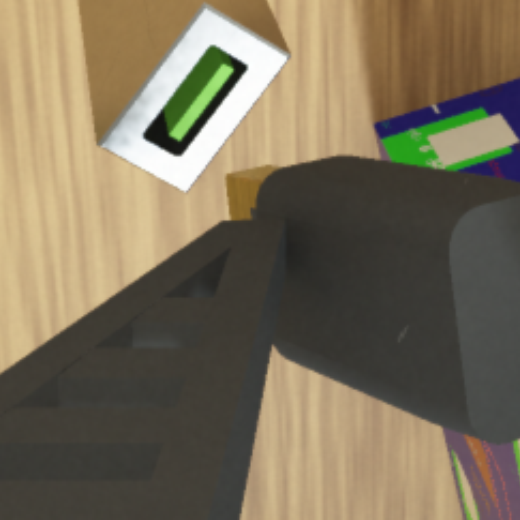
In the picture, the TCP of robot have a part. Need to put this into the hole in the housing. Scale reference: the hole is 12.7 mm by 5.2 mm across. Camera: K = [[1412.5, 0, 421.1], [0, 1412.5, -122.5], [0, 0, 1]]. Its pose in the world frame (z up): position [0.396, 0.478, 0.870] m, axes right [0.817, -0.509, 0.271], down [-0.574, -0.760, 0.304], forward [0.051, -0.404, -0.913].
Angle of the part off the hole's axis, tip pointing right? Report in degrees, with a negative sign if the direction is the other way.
-21

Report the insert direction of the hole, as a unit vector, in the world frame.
[0.00, 0.00, -1.00]

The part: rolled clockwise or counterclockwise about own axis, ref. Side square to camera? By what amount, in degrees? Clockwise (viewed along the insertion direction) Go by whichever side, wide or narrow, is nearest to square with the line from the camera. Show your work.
Across its tip, its midline runs from (247, 168) to (263, 306)
Square to the camera, that would run from (275, 170) to (234, 306)
So it's rolled about 26° counterclockwise
=> Counterclockwise, 26 deg

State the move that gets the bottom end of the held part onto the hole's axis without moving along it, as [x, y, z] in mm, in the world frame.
[-1.6, 0.8, 0.0]

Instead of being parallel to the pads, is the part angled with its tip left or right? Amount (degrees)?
Left, 32 deg

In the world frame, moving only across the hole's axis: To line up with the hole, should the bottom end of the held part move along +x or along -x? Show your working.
Move right ≈ -1.8 mm, along [0.94, -0.35, 0.00]
Move to the far side ≈ -0.2 mm, along [-0.35, -0.94, 0.00]
x: -1.8 × 0.94 + -0.2 × -0.35 = -1.6 mm
=> -x

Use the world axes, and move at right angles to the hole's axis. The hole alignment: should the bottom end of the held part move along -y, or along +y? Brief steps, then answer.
Move right ≈ -1.8 mm, along [0.94, -0.35, 0.00]
Move to the far side ≈ -0.2 mm, along [-0.35, -0.94, 0.00]
y: -1.8 × -0.35 + -0.2 × -0.94 = 0.8 mm
=> +y

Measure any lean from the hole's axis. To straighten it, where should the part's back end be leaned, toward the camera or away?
It should be leaned away from the camera.

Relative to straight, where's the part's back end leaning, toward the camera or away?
It's leaning toward the camera.

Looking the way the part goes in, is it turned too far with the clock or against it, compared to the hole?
Against it

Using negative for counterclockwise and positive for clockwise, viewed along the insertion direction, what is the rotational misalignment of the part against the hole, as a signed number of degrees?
-37°

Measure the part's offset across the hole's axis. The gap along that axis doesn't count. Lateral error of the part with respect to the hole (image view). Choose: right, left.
Right

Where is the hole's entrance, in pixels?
(195, 101)

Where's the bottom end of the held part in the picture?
(255, 237)

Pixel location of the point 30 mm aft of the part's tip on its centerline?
(439, 290)

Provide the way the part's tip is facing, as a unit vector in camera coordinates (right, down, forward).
[-0.52, 0.09, 0.85]

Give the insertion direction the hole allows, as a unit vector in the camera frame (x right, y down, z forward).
[-0.27, -0.30, 0.91]

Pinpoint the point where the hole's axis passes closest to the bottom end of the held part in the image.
(234, 242)

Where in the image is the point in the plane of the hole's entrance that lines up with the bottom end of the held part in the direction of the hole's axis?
(212, 98)
